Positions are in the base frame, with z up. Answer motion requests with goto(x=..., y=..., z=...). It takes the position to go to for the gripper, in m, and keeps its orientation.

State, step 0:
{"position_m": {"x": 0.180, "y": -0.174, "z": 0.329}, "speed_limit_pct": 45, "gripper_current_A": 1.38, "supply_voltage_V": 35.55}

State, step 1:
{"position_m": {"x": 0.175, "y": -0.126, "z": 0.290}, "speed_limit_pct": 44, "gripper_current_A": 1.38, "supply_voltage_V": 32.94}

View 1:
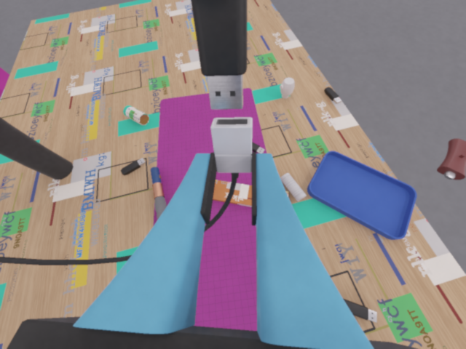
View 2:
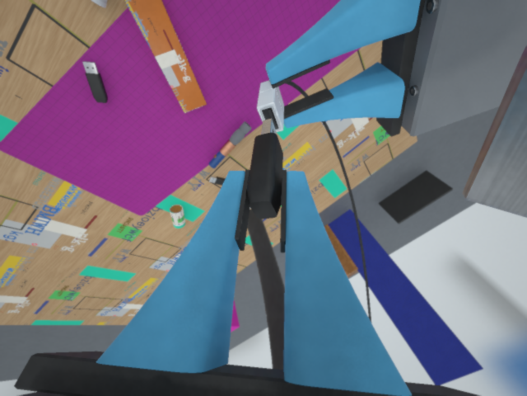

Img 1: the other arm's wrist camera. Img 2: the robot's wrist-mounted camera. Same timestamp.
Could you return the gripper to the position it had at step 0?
goto(x=0.180, y=-0.174, z=0.329)
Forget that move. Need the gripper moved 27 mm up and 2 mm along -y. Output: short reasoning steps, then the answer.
Now at {"x": 0.175, "y": -0.126, "z": 0.290}
Move by {"x": 0.000, "y": -0.002, "z": 0.027}
x: 0.175 + 0.000 = 0.175
y: -0.126 - 0.002 = -0.128
z: 0.290 + 0.027 = 0.317
Final answer: goto(x=0.175, y=-0.128, z=0.317)
